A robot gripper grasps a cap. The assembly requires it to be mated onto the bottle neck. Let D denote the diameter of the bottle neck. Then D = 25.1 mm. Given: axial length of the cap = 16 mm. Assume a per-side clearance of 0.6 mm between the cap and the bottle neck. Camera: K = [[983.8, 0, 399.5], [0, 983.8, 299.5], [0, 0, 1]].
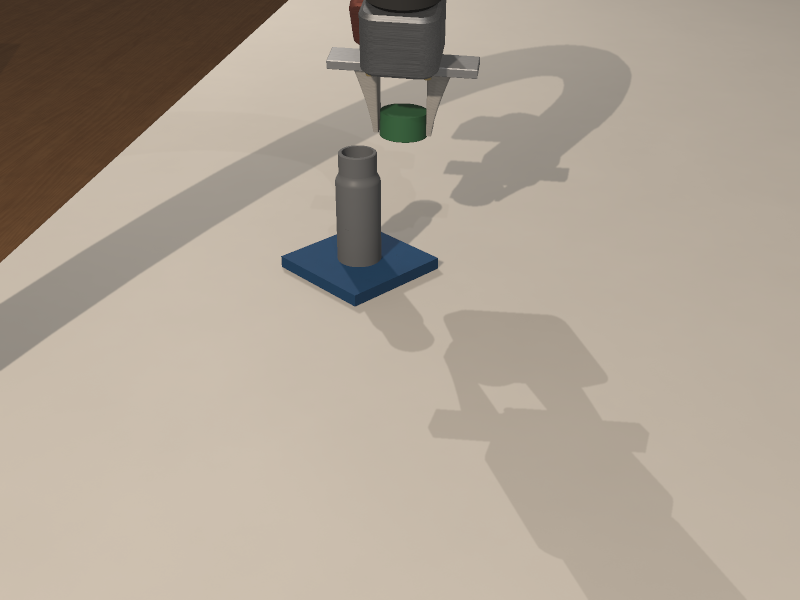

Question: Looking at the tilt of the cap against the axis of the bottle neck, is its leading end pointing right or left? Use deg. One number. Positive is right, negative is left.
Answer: -2

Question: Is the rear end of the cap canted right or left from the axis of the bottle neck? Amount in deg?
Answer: 2° right
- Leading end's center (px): (403, 134)
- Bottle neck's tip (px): (357, 151)
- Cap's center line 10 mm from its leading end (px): (403, 119)
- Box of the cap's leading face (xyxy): [379, 127, 426, 143]
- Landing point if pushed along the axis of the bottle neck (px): (403, 150)
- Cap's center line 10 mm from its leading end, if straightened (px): (403, 119)
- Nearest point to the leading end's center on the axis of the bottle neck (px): (357, 136)
